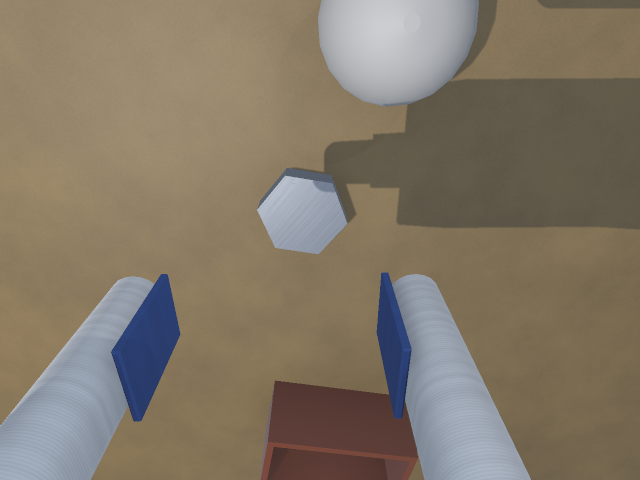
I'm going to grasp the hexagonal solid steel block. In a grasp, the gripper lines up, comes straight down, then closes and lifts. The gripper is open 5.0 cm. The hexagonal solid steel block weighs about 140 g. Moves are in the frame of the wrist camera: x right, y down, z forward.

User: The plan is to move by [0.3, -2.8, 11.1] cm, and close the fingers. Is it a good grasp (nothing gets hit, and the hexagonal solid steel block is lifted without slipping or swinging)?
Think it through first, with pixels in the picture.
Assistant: Open fingertips: [257, 217] and [352, 216]
Their height above the table: 0.6 cm
Way in: clear.
The fingers overlap it by 0.6 cm from their tips.
Width at the pads: 4.5 cm
Once gripped, the pads press on it head-on.
Weight: about 140 g
Center of mass: [303, 211], 0.3 cm horizontally from the middle of where it's gripped
The pads can hold that.
Answer: Yes

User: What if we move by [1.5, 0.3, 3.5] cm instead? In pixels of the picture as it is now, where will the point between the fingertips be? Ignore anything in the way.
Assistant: [332, 295]

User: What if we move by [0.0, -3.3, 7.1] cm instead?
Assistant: [295, 198]

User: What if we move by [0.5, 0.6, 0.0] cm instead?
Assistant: [296, 326]

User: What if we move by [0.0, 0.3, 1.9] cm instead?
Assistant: [283, 304]
